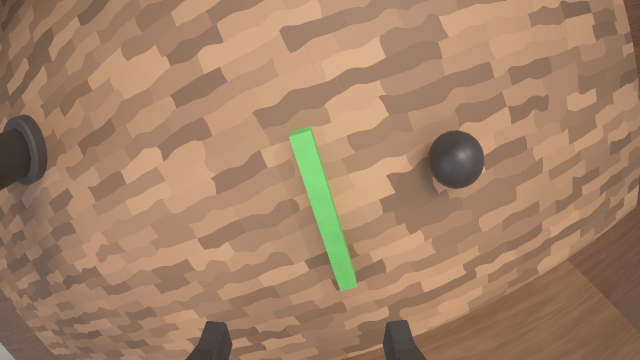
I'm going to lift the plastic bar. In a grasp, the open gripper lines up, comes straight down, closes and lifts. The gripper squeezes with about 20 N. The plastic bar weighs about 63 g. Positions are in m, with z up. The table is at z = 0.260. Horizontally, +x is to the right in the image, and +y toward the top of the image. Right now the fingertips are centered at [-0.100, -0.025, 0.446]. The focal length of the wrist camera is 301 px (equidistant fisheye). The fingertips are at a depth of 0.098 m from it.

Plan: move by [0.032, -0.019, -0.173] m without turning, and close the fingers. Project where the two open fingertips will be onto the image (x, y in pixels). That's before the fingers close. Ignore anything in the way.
[316, 197] and [379, 196]

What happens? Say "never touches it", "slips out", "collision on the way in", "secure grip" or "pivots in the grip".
collision on the way in

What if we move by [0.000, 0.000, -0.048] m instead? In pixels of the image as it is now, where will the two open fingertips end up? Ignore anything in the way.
[251, 261] and [366, 260]

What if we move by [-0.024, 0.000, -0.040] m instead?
[201, 269] and [317, 271]
